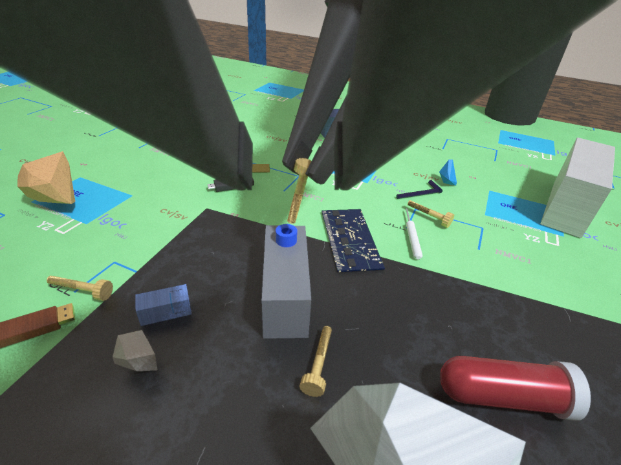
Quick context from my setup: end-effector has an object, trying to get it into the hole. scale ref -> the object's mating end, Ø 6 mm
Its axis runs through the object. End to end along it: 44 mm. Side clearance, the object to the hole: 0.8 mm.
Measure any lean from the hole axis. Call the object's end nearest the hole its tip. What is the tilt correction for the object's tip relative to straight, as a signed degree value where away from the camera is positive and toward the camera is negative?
+4°

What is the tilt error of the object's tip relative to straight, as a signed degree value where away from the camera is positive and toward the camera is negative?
-4°

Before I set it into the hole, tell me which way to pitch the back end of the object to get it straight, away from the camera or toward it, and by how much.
Toward the camera by 4°

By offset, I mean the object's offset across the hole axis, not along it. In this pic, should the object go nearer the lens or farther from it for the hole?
Farther

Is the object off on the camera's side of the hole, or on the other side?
the camera's side

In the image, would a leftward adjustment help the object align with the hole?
Yes

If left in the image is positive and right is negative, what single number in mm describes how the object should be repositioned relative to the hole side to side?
+3 mm

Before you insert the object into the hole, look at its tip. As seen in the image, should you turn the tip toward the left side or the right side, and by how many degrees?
The right side, 11 degrees

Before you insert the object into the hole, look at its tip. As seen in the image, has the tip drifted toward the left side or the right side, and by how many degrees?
The left side, 11 degrees
